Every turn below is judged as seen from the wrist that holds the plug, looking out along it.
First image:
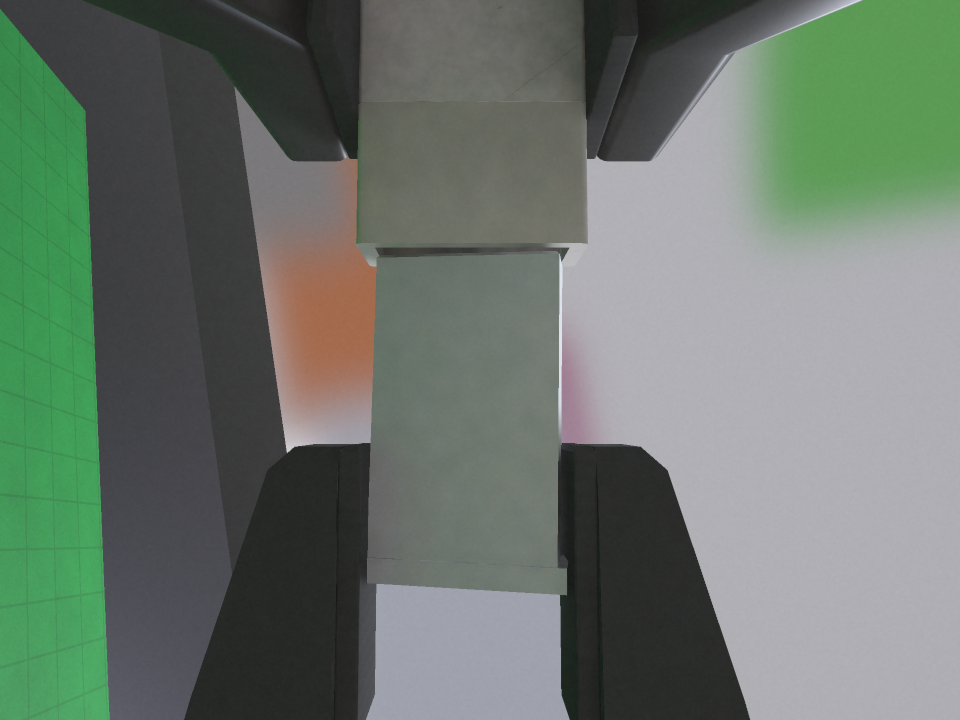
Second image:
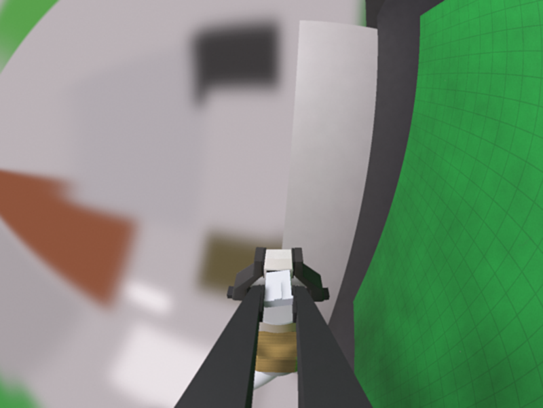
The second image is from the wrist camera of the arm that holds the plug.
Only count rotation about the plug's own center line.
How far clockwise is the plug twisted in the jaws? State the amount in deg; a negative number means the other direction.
-10
